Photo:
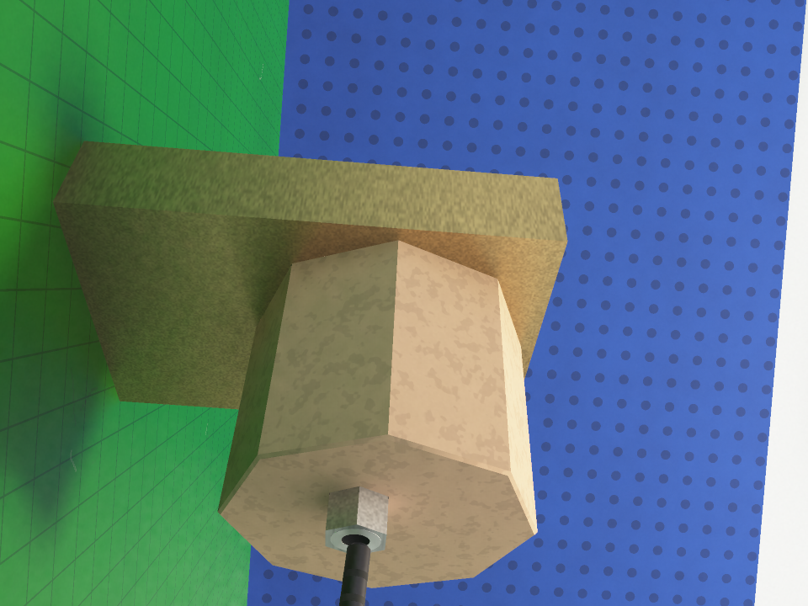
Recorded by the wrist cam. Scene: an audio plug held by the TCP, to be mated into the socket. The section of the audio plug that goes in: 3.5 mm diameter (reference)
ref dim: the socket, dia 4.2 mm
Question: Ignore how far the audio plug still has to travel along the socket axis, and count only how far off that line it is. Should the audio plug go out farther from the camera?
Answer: Yes
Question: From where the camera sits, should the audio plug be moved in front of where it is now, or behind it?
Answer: behind
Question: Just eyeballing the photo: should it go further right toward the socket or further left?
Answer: It should go further left.
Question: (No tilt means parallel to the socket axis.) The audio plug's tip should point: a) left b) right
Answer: a
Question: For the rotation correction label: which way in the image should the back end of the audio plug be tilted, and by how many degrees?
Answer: Right, 3°
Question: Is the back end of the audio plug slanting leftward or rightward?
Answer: It slants leftward.
